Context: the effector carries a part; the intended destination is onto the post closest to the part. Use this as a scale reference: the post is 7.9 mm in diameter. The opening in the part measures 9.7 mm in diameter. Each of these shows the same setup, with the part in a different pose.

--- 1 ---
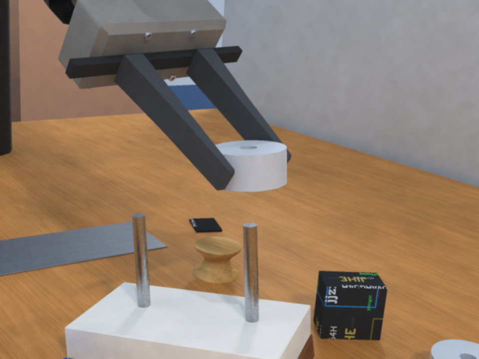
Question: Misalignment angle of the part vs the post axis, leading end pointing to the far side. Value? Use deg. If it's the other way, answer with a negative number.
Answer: 0
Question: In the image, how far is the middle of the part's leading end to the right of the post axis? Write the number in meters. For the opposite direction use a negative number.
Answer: 0.0000
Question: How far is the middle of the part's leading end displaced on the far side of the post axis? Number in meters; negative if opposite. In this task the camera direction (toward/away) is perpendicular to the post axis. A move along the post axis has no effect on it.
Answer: 0.0000
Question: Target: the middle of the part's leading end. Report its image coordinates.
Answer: (249, 182)
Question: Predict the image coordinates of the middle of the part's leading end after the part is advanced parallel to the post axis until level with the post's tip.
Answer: (250, 225)

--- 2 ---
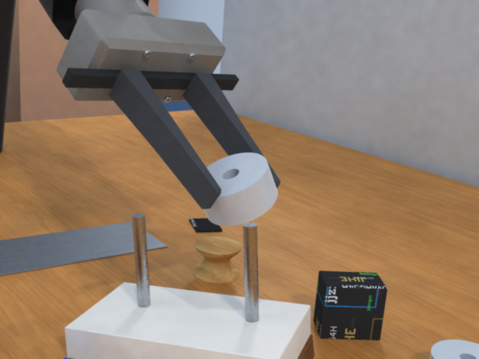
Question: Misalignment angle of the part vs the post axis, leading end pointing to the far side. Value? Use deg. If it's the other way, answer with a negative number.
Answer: 17
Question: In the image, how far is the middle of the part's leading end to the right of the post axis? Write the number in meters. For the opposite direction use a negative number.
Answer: -0.0042
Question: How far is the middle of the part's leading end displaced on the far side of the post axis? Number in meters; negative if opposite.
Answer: 0.0000
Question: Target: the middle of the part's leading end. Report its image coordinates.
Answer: (242, 202)
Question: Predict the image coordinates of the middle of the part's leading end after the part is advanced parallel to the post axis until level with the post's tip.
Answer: (242, 225)

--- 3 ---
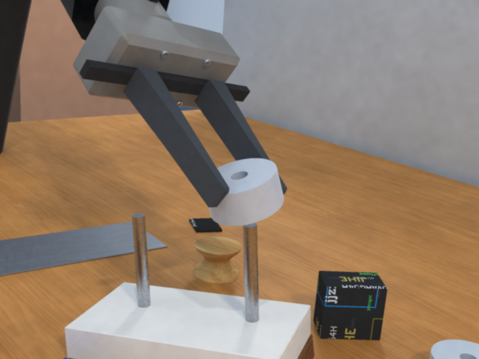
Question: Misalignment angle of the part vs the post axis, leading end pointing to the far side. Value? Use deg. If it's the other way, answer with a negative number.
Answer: 11
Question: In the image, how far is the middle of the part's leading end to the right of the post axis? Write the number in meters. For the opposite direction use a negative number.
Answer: -0.0013
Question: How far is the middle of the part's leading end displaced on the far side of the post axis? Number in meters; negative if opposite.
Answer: 0.0004
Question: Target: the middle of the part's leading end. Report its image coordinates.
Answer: (247, 206)
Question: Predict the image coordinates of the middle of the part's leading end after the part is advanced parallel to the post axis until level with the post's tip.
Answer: (247, 224)

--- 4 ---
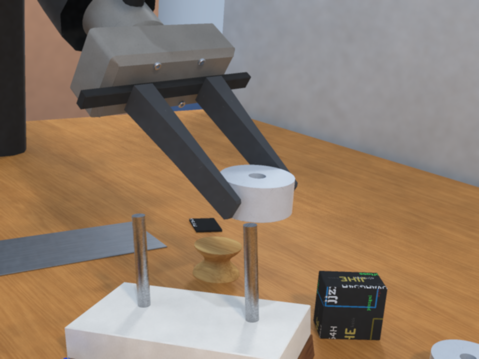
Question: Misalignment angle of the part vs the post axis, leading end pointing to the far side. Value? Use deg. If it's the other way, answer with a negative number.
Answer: 4
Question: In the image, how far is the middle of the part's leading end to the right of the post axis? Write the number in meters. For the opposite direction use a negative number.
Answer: 0.0029
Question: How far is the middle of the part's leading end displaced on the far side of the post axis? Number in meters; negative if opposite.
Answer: 0.0027
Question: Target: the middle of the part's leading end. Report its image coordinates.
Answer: (254, 209)
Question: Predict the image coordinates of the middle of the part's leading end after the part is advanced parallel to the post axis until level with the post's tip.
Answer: (255, 223)

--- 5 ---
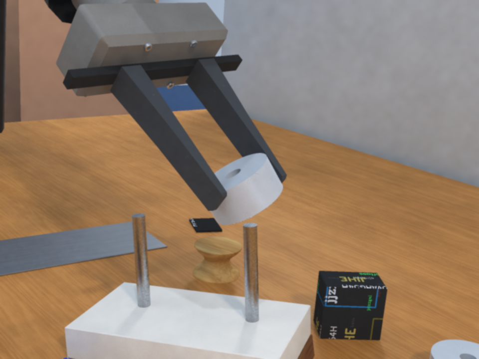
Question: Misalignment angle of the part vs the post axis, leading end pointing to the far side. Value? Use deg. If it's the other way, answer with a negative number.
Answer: 6
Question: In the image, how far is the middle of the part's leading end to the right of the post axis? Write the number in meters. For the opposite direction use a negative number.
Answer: 0.0000
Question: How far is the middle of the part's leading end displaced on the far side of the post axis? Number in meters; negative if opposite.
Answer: 0.0000
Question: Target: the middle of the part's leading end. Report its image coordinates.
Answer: (249, 203)
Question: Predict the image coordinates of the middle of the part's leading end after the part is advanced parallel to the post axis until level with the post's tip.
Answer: (250, 225)

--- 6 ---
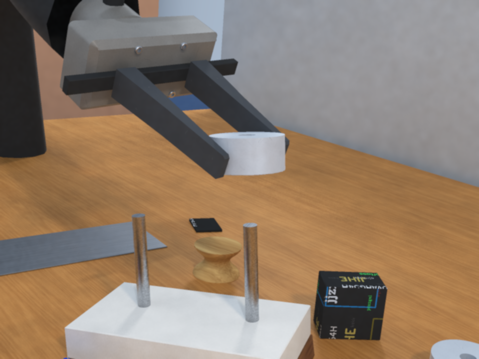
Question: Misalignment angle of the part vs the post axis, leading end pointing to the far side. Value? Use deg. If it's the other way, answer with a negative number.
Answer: -6
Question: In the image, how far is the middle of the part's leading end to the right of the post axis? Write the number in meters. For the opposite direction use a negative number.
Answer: -0.0007
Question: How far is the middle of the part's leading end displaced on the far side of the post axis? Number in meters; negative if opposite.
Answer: 0.0035
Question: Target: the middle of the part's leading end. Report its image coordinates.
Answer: (247, 170)
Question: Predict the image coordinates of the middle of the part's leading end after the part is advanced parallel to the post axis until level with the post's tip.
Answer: (248, 223)

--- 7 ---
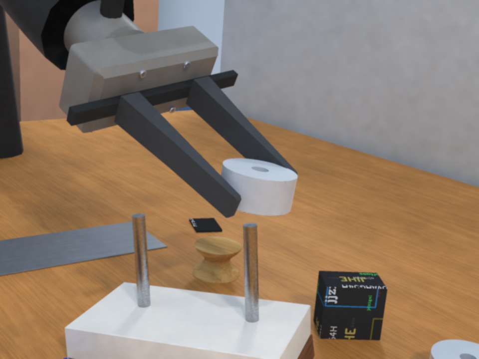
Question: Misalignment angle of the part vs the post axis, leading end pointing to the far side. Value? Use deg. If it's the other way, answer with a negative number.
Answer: 1
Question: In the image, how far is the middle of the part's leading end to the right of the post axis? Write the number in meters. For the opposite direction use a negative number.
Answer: 0.0023
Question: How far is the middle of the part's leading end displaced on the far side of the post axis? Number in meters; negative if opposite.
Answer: 0.0009
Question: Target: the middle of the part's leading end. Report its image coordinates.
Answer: (253, 202)
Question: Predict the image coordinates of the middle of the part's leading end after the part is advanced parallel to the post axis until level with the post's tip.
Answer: (254, 224)

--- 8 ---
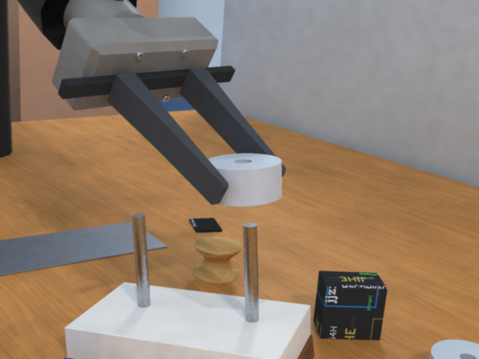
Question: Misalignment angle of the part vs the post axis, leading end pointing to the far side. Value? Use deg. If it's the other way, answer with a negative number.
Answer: 0
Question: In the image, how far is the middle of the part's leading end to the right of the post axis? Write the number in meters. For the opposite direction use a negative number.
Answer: -0.0030
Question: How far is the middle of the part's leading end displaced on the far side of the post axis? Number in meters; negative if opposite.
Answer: -0.0031
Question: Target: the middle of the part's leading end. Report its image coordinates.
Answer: (243, 196)
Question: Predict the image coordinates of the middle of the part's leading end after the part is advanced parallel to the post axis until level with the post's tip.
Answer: (244, 226)
